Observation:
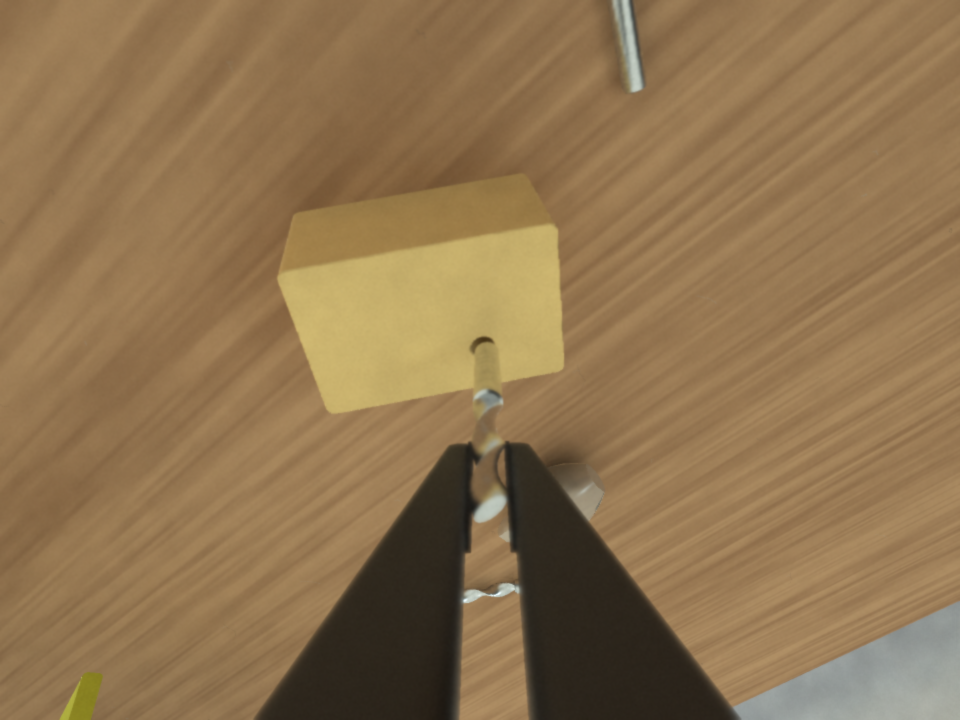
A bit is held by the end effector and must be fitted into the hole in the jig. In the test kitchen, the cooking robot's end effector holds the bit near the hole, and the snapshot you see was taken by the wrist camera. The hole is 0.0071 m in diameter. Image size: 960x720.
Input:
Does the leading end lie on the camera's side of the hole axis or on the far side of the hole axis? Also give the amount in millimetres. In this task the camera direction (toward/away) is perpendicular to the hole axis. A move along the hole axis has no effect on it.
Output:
3 mm to the camera's side
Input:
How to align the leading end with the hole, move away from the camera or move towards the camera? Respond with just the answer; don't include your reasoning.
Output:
away
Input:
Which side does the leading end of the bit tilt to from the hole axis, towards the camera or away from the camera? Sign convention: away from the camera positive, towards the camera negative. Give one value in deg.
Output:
16.8
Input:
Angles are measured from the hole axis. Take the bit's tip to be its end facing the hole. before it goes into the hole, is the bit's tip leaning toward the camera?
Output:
no
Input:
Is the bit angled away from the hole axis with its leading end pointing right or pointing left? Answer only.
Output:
right
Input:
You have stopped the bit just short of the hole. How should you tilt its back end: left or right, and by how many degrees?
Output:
Right, 4.8°
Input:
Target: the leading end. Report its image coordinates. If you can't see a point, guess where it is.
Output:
(487, 353)
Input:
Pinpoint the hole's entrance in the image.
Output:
(483, 347)
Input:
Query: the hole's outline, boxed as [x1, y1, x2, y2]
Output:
[470, 337, 495, 357]
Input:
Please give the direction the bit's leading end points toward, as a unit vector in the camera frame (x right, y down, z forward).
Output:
[0.00, -0.37, 0.93]
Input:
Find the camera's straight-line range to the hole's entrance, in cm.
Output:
17.3 cm
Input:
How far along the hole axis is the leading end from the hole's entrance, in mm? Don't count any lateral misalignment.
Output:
7 mm
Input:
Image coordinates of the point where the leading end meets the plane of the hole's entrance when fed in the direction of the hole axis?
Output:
(483, 339)
